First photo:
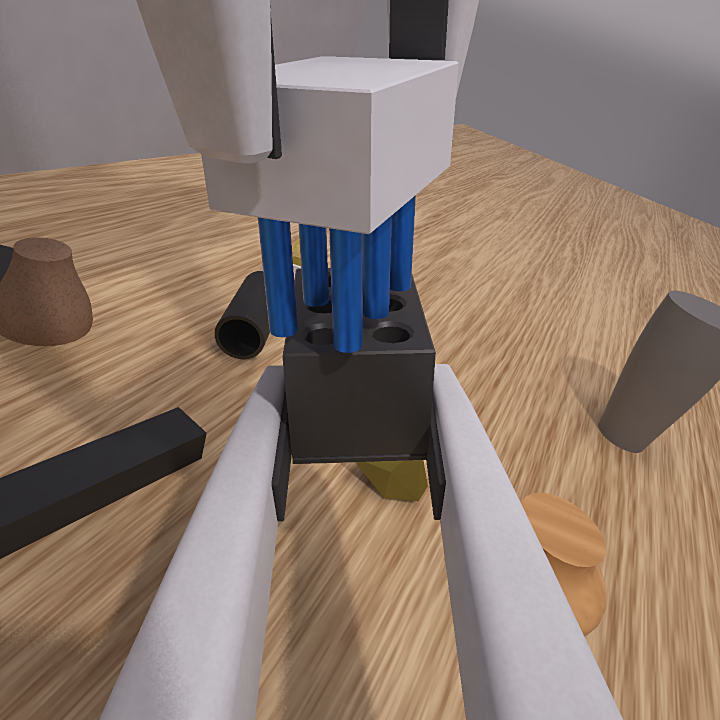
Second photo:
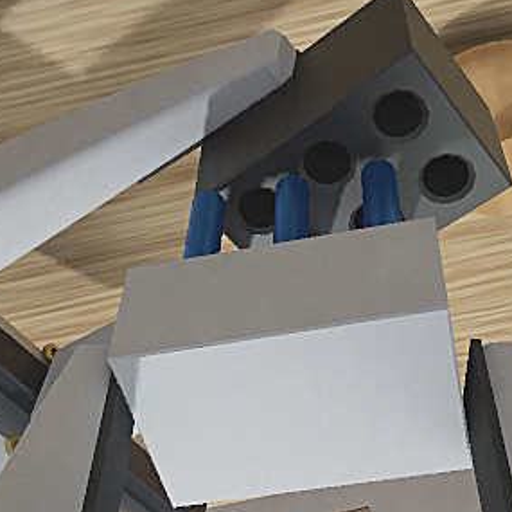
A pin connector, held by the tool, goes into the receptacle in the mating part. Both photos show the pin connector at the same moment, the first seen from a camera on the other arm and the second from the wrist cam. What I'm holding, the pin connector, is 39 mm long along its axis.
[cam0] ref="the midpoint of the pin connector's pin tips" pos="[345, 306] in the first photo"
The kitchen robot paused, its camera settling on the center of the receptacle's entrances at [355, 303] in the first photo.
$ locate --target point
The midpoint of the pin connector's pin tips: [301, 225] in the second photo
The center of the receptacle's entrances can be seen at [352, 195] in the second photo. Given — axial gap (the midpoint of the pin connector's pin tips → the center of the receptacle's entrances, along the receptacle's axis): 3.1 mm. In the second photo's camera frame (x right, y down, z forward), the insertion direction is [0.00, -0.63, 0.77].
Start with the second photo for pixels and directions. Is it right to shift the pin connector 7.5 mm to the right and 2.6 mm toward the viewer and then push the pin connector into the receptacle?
Not yet. Turn the pin connector 26 deg anticlockwise, as seen from its rear end. Then make that move, and slide it straight in.
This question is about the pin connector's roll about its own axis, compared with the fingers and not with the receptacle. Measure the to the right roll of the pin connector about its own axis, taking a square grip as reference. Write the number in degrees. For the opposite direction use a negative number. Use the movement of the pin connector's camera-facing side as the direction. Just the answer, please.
-12
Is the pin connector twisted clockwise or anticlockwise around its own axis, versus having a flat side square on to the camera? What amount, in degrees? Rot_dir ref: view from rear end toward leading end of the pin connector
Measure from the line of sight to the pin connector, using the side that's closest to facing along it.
13 deg anticlockwise
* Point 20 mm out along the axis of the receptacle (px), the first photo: [354, 202]
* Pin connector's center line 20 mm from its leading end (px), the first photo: [343, 197]
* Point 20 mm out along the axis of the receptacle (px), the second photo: [359, 277]
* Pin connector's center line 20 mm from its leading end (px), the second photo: [299, 313]
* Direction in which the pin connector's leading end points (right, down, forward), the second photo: [0.02, -0.65, 0.76]
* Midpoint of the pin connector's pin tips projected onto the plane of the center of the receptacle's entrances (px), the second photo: [301, 213]
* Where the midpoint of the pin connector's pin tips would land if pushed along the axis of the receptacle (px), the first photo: [345, 321]
